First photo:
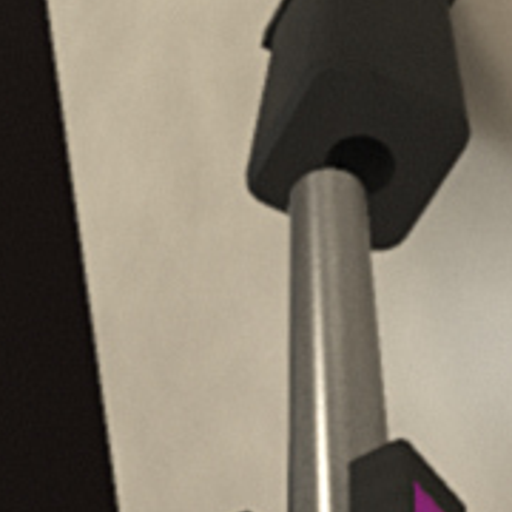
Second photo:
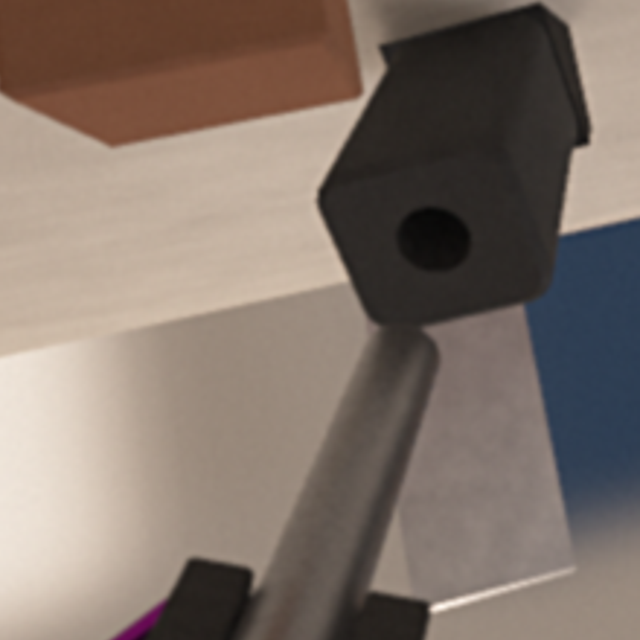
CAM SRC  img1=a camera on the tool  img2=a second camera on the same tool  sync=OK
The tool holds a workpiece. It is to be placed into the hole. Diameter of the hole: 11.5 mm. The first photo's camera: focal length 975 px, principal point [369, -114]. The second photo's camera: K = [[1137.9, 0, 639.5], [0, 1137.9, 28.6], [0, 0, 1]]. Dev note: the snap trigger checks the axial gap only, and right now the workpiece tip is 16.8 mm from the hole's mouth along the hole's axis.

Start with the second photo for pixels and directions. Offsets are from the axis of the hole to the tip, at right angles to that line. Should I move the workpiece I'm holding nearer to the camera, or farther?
I should move it nearer.
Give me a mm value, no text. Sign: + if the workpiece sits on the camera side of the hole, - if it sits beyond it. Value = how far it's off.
-8.0
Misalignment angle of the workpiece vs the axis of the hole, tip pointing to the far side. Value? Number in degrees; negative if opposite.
+7
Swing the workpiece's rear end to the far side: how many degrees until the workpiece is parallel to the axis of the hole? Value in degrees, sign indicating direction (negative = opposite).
+7
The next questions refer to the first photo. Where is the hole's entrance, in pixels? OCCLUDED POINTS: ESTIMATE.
[360, 165]
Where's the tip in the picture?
[327, 194]
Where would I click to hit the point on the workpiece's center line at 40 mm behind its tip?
[339, 460]
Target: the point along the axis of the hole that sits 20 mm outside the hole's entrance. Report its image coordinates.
[358, 249]
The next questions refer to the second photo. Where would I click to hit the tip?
[402, 354]
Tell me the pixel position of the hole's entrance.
[433, 240]
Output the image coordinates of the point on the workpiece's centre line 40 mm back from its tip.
[327, 555]
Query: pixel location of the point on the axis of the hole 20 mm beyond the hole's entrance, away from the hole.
[405, 321]
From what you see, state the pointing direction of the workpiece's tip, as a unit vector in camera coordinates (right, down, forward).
[0.00, -0.25, 0.97]
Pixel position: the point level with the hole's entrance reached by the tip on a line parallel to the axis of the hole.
[426, 284]
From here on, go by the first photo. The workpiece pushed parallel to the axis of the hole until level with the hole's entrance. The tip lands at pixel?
[332, 129]
